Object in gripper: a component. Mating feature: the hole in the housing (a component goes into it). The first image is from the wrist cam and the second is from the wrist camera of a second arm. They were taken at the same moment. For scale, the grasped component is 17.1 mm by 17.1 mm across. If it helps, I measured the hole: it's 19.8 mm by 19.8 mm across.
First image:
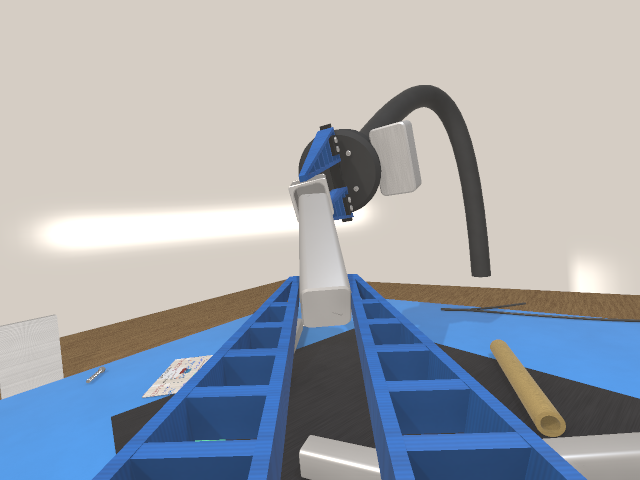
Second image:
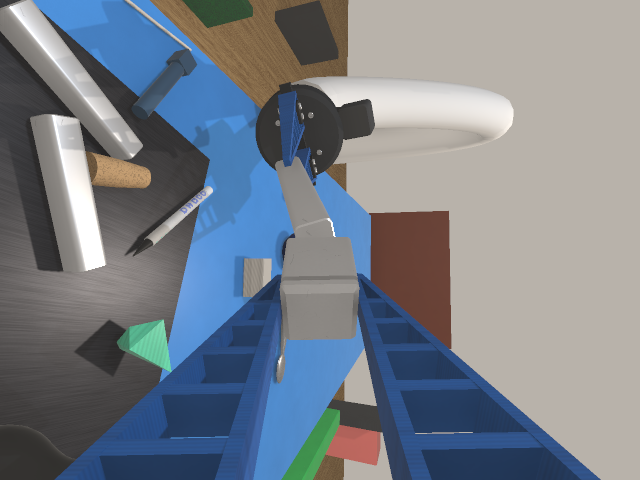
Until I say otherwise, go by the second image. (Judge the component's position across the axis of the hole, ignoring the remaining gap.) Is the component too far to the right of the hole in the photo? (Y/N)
N
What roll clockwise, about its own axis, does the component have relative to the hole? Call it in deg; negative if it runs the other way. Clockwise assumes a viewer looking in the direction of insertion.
11
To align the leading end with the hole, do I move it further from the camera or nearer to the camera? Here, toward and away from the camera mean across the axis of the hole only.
Further
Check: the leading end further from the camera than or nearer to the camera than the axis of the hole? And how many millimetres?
2 mm nearer
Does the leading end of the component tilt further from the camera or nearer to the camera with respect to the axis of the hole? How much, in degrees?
1° further
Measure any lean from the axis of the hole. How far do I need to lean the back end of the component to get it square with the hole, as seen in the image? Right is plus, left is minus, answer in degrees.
12°
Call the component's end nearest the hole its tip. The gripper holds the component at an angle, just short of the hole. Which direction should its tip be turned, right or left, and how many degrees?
Left, 12 degrees
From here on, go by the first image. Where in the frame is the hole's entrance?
[311, 201]
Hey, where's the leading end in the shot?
[313, 207]
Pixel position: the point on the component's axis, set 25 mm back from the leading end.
[316, 225]
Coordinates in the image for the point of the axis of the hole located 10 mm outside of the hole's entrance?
[311, 204]
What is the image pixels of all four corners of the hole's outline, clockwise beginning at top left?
[292, 189], [322, 181], [330, 212], [300, 219]
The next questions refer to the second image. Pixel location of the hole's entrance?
[319, 262]
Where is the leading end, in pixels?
[316, 238]
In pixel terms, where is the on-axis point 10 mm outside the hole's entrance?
[318, 248]
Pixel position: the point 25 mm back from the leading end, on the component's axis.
[306, 212]
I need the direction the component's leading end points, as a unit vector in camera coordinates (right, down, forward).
[0.21, 0.52, -0.83]
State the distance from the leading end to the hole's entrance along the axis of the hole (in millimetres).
16
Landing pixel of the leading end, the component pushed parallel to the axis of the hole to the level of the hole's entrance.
[316, 259]
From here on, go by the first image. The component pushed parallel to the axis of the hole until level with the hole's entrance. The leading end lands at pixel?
[314, 202]
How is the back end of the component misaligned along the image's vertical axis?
Tilted down
